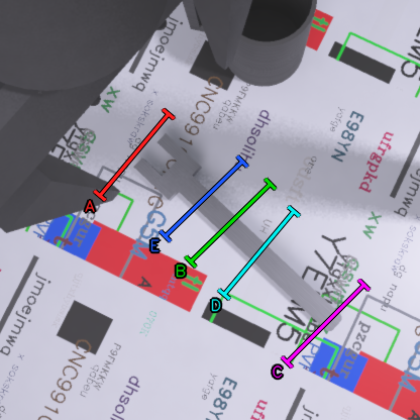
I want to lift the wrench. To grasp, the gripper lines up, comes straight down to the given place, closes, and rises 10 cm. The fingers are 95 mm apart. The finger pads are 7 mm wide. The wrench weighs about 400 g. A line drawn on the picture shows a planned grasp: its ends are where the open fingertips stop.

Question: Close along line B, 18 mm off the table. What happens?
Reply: The fingers miss it, and close on air.
